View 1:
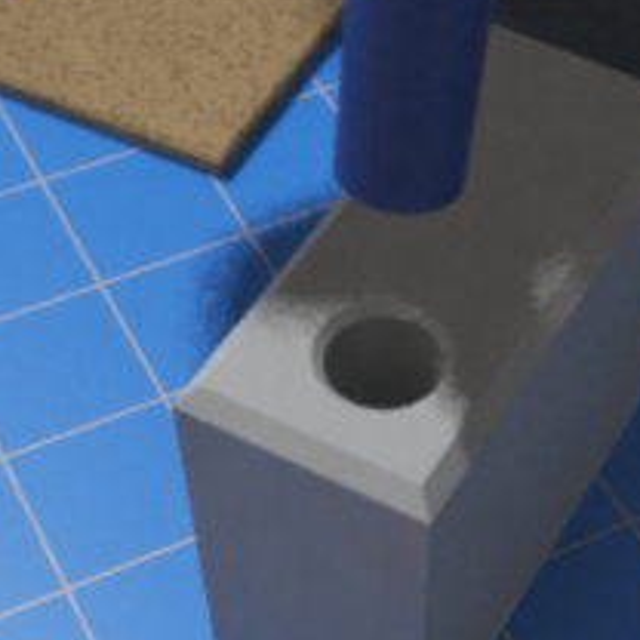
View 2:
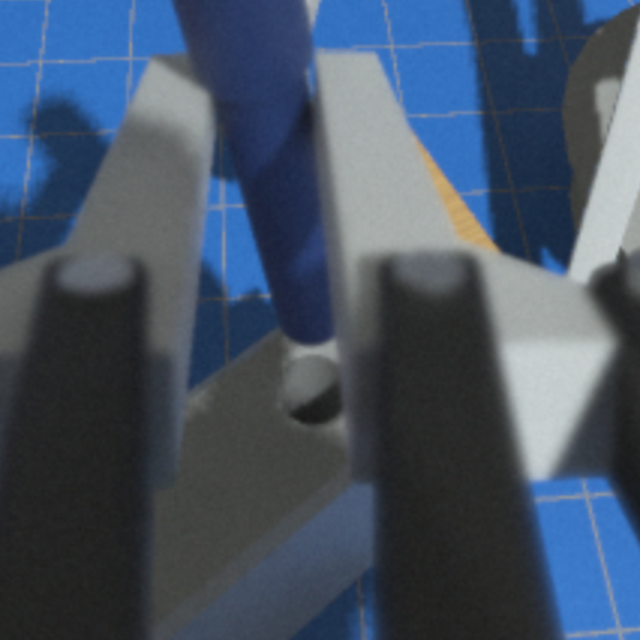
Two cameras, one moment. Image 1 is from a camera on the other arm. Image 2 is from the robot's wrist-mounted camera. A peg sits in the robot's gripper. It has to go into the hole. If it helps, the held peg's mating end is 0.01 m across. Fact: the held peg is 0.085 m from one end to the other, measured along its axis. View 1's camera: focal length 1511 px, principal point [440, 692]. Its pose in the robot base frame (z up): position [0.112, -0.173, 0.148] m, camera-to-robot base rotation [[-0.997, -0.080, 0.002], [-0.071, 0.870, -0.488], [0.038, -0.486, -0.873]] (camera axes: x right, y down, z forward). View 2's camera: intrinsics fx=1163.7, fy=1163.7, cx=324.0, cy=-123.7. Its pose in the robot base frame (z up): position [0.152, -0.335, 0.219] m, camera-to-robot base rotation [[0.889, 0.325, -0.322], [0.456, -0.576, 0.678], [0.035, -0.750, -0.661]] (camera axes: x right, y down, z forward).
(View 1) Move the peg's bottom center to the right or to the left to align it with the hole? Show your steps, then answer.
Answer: Bottom at [399, 172], hole at [384, 354]
Gap along the axis ≈ 20.5 mm
Pushed straight in, it lands at [395, 359]
Its miss has a component of 11.9 px to the right
Scale that way ≈ 11.6 px/mm
Offset = 11.9 / 11.6 = 1.0 mm
Answer: Left

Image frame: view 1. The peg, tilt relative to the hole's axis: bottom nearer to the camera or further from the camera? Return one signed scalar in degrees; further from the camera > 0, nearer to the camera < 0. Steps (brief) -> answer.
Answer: Bottom at [399, 172]
10 mm back along its center line: [414, 48]
If it were straight, that would be at [401, 58]
The difference has a component of 11.6 px further from the camera
At about 9.71 px/mm, that's 11.6 / 9.71 = 1.2 mm
Its top leans asin(1.2 / 10) = 7° that way, so its bottom points nearer to the camera
Answer: -7
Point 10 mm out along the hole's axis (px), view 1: [384, 270]
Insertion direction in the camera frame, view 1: [-0.04, 0.49, 0.87]
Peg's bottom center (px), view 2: [312, 310]
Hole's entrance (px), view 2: [313, 385]
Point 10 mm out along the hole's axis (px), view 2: [315, 353]
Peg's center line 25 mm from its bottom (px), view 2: [291, 222]
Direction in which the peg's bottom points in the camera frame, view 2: [0.09, 0.69, 0.71]
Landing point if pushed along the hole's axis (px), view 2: [308, 379]
